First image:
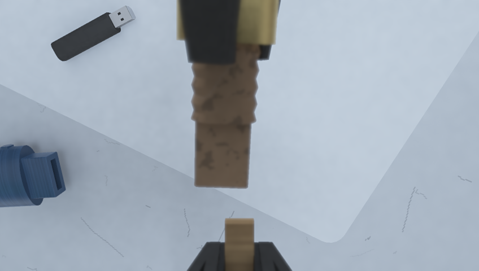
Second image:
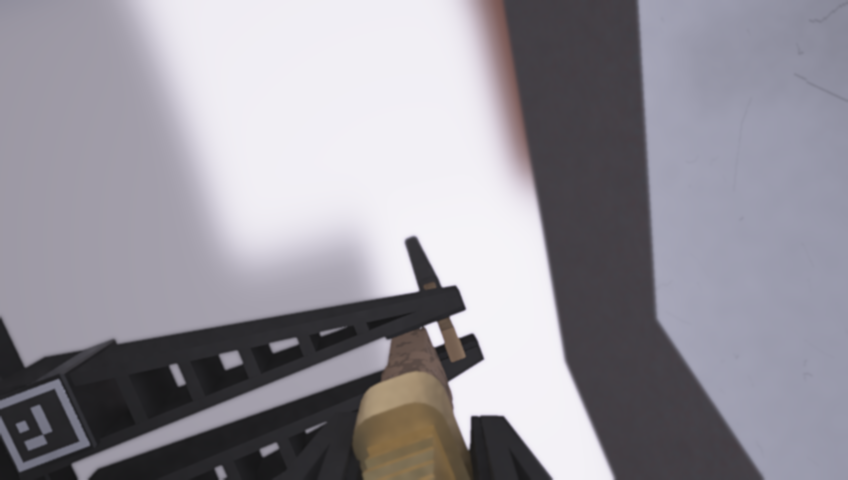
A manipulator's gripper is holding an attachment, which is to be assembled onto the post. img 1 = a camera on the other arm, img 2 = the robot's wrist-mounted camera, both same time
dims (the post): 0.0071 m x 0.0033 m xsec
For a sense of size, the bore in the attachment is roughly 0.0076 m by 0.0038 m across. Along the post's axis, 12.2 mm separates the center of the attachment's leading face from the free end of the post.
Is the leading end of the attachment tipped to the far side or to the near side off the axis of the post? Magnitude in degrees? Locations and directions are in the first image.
5° to the far side

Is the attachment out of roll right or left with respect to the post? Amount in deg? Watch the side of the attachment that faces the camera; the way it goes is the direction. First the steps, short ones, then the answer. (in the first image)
Across its leading end, its midline runs from (195, 180) to (247, 182)
Matched to the post, that would run from (196, 180) to (247, 182)
So it's rolled about 1° right
Answer: 1° right

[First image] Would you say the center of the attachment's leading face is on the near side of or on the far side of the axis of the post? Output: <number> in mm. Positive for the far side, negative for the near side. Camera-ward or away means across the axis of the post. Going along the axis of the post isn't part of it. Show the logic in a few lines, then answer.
The first image: leading end at (221, 181), post at (239, 220)
The second image: leading end at (418, 358), post at (453, 344)
Let g be the gap along the axis, d the offset away from the first image's camera, and s the offset to the right in the first image
s ≈ -4.0 mm
In the first image it looks 8.3 mm out along the axis: 0.92 g + 0.4 d + 0.01 s = 8.3
In the second image it looks -7.1 mm across the axis (right is positive): 1.0 d = -7.1
Solving: g = 12.2 mm, d = -7.1 mm
Answer: -7.1

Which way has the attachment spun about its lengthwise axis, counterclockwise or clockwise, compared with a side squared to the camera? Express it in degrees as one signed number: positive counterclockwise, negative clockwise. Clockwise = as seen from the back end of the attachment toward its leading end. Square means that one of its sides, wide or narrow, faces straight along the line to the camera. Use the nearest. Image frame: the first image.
-1

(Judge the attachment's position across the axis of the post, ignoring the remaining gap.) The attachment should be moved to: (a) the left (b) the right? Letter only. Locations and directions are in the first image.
b

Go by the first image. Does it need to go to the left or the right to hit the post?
right

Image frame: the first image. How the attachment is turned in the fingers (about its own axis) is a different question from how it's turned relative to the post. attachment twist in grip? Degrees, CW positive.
-22°

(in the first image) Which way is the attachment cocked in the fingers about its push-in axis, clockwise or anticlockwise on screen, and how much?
anticlockwise, 22°
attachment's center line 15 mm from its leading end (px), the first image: (224, 113)
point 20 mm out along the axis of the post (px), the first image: (239, 139)
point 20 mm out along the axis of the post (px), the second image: (466, 376)
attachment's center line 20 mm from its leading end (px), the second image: (416, 406)
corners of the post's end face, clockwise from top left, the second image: (440, 332), (454, 326), (465, 357), (451, 362)
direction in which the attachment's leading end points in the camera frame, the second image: [0.00, -0.19, 0.98]
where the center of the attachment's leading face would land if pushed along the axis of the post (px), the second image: (414, 340)
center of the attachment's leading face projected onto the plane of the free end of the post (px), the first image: (222, 234)

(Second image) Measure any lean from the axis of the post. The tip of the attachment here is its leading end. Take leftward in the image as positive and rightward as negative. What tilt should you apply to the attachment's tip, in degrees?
5°
